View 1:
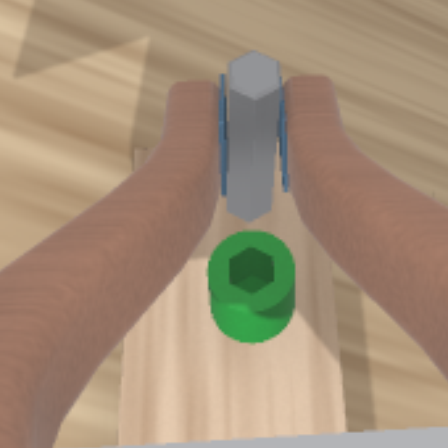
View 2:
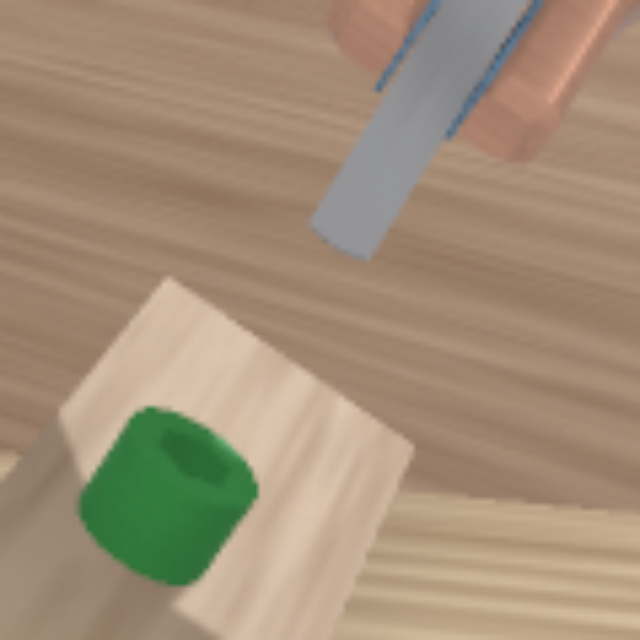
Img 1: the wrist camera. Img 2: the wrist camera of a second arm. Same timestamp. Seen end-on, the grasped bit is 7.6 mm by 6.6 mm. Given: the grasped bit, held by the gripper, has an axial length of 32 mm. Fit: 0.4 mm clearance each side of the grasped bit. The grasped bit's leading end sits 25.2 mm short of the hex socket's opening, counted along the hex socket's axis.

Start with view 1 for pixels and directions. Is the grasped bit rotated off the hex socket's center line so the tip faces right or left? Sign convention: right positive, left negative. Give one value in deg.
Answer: -3
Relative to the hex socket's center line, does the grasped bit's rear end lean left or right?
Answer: right
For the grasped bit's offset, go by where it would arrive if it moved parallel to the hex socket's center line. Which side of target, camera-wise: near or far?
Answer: Near.
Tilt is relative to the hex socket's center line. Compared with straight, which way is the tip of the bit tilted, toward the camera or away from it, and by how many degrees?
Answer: Away from the camera, 4°
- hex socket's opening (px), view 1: (251, 269)
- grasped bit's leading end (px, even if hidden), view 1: (248, 200)
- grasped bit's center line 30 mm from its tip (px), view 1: (254, 81)
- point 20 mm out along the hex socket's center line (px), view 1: (248, 200)
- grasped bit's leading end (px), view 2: (339, 241)
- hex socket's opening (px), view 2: (194, 457)
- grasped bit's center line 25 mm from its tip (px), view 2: (479, 9)
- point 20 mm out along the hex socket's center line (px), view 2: (303, 296)
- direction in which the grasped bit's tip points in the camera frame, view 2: [-0.51, 0.78, 0.36]
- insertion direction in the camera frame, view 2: [-0.54, 0.73, 0.42]
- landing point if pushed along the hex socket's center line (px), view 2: (202, 443)
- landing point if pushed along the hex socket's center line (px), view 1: (252, 289)
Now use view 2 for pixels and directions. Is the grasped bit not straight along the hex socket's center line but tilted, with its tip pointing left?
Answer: no
